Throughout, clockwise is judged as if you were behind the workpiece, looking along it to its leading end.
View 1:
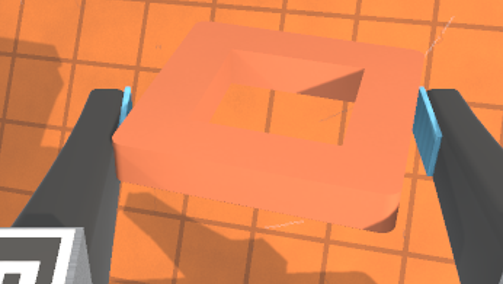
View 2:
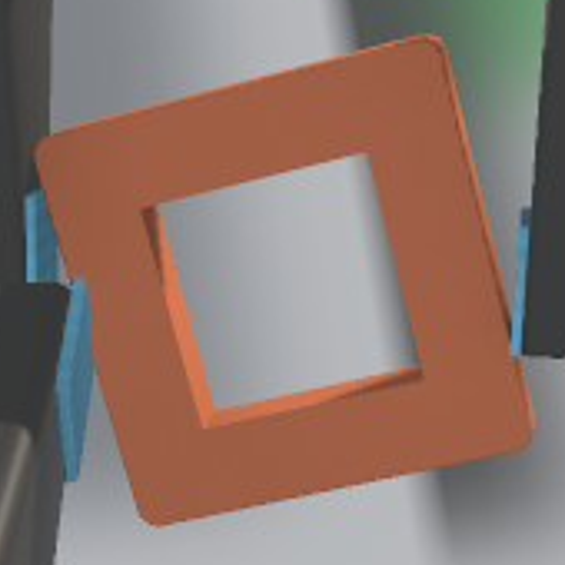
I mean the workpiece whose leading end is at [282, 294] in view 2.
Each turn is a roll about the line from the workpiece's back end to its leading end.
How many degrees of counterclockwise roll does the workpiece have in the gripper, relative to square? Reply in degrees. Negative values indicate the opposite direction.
-17.2

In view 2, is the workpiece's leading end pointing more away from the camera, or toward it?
toward

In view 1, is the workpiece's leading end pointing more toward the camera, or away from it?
away
